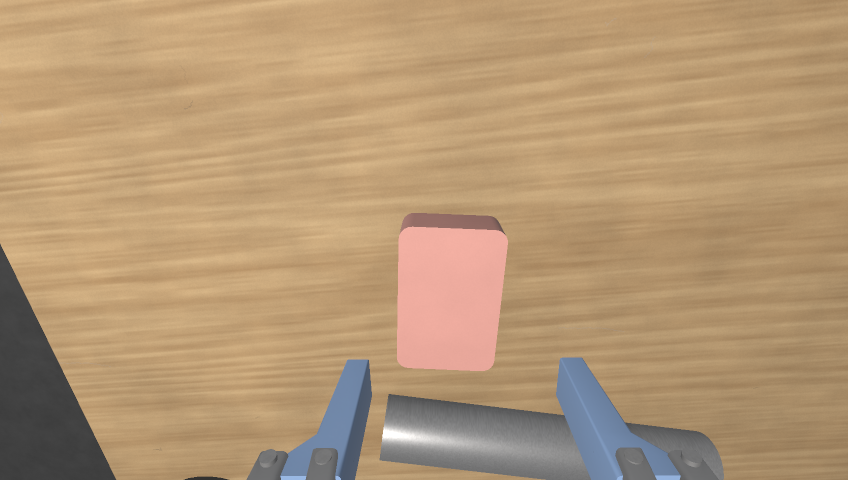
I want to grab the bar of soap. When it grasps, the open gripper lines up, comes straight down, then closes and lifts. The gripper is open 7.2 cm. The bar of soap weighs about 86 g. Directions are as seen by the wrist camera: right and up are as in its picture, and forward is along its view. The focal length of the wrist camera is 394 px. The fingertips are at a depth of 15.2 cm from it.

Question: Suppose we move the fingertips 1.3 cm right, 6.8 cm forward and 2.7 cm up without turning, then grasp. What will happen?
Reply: A finger hits the bar of soap on the way in.

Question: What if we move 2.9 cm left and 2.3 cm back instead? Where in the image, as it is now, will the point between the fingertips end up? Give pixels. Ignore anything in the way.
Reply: (381, 402)
